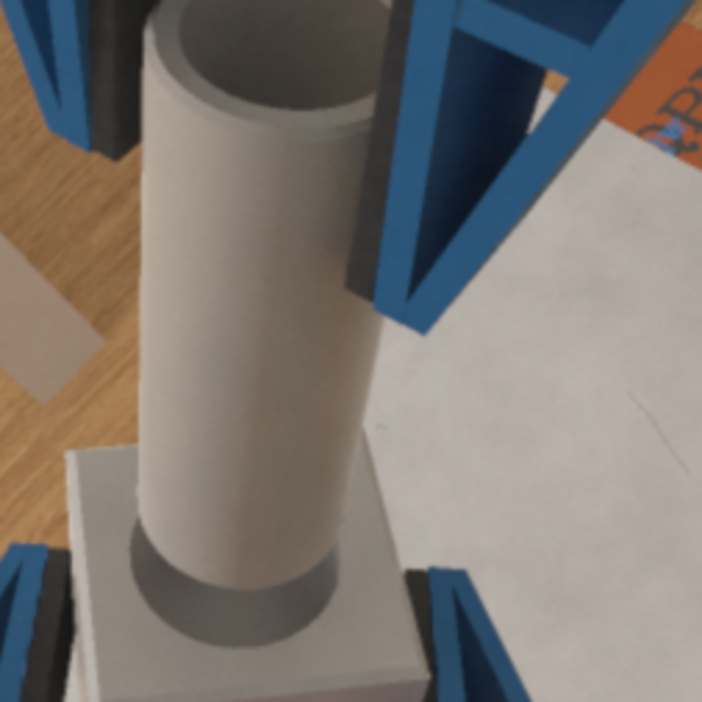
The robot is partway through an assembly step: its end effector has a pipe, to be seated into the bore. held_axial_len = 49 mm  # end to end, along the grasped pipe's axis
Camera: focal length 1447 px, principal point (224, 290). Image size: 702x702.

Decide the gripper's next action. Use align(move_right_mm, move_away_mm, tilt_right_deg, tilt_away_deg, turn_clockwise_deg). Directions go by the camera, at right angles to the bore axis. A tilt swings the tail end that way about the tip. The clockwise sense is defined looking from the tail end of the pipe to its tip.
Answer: align(0.0, 0.0, 0, 0, 0)
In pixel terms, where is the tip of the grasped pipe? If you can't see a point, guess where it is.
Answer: (241, 498)
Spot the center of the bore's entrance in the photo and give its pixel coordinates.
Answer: (235, 552)
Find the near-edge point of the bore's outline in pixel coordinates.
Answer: (225, 647)
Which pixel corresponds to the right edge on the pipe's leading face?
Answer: (344, 509)
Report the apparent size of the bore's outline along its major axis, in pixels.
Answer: 211 px
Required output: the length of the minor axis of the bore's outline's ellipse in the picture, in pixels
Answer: 182 px
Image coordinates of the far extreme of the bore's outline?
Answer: (245, 465)
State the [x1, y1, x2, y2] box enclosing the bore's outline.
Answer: [129, 464, 341, 648]
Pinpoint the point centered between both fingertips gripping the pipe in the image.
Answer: (283, 171)
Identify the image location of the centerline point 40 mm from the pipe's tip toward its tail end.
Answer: (280, 143)
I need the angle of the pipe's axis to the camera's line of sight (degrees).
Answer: 34 degrees
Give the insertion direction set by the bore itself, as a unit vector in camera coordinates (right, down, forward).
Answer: [-0.05, 0.67, 0.74]
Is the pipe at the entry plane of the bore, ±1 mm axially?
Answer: No
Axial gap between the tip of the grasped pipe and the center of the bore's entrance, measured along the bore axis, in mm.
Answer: 8.5 mm
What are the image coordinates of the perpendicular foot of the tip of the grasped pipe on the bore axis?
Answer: (241, 498)
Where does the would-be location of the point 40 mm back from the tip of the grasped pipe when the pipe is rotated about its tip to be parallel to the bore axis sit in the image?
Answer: (280, 143)
